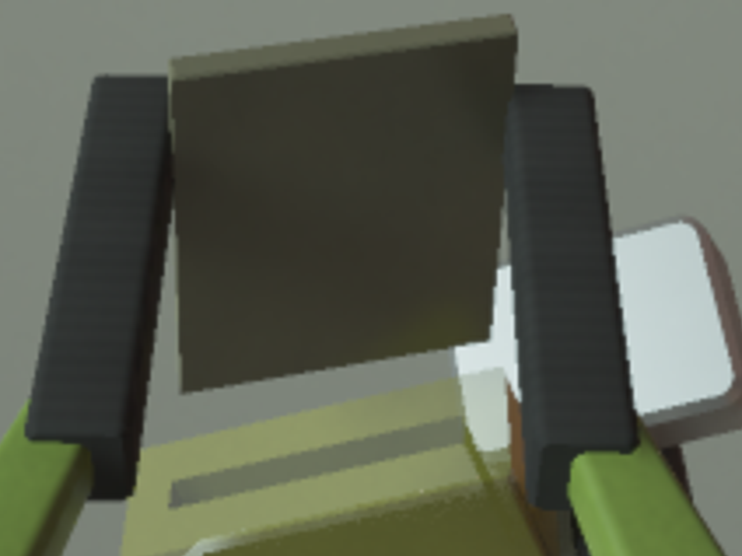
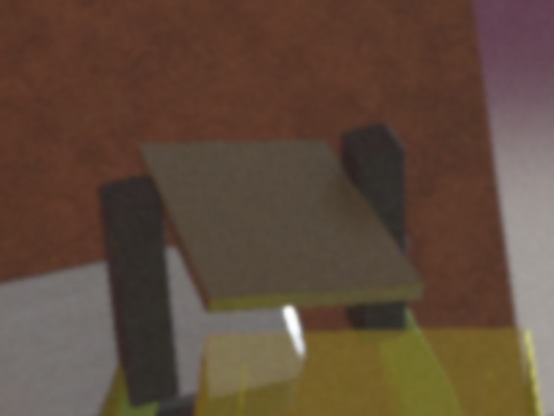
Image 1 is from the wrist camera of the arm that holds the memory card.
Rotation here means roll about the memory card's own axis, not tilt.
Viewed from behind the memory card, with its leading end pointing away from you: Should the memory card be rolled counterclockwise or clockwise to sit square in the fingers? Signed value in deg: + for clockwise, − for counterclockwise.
12
